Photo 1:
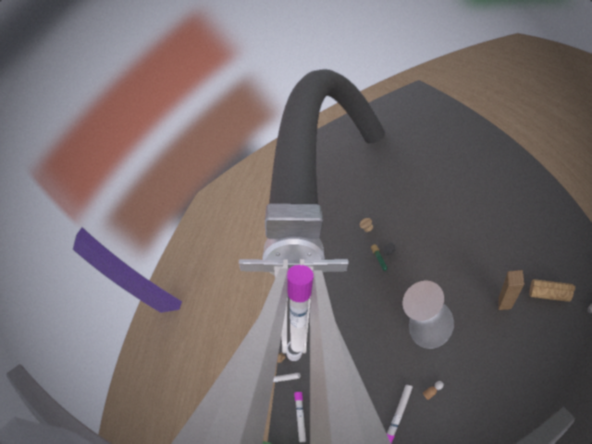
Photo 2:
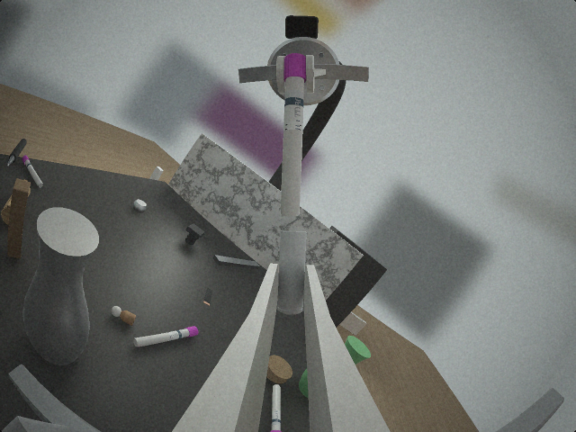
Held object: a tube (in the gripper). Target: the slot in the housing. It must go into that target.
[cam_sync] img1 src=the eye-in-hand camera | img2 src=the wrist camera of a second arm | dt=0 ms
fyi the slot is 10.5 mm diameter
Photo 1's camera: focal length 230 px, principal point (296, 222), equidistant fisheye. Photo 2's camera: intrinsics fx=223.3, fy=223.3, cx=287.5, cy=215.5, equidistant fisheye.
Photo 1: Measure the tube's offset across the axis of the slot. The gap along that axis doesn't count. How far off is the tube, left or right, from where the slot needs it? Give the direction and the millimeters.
2.1 mm right

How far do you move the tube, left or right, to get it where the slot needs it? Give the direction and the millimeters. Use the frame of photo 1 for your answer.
2.1 mm left

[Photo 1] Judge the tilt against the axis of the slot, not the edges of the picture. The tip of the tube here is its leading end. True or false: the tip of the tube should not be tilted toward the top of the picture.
False
